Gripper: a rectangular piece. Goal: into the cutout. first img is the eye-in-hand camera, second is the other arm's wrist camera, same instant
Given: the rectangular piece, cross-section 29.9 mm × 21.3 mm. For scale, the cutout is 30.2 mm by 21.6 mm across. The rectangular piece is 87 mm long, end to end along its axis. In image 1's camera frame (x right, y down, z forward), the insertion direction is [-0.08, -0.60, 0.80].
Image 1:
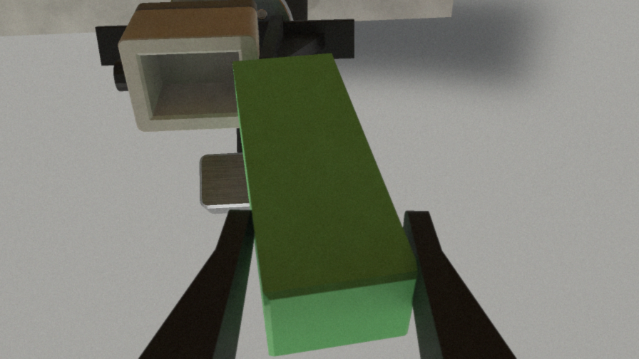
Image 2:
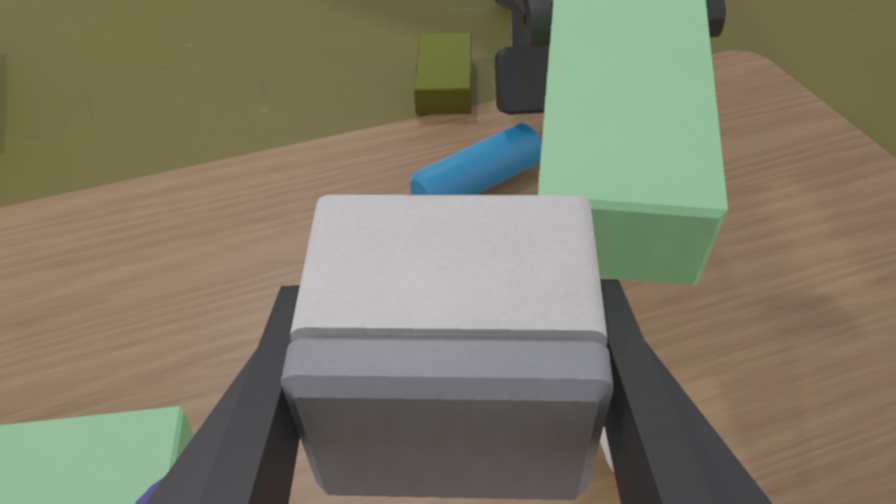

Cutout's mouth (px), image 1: [193, 86]
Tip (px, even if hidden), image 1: [283, 85]
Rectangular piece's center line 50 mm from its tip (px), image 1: [310, 193]
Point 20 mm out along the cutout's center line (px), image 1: [187, 118]
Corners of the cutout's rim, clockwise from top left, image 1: [139, 56], [238, 53], [244, 113], [152, 117]
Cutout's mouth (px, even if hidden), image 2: [454, 264]
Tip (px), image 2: [622, 247]
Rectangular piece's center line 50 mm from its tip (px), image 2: [621, 56]
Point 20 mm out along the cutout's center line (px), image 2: [457, 180]
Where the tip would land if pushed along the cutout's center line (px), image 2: [626, 272]
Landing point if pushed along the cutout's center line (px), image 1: [282, 77]
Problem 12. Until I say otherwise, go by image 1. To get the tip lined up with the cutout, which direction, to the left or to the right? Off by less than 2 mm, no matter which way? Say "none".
Left
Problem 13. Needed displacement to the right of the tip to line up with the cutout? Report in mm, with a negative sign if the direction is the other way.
-27.8
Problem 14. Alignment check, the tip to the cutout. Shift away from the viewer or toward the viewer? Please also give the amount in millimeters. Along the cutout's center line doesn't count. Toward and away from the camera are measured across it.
Away, 6.2 mm
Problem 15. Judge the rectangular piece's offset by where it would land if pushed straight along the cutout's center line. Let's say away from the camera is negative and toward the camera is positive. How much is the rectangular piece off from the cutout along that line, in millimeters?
+6.2 mm
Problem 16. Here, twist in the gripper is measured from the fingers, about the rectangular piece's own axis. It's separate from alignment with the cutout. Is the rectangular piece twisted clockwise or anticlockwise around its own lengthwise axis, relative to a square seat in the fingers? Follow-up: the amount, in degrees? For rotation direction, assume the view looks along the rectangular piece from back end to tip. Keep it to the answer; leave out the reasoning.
Clockwise, 1 degree
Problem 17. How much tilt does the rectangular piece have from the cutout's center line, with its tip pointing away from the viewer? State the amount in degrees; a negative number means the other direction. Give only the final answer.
-4
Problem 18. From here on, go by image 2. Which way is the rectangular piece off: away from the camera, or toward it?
away
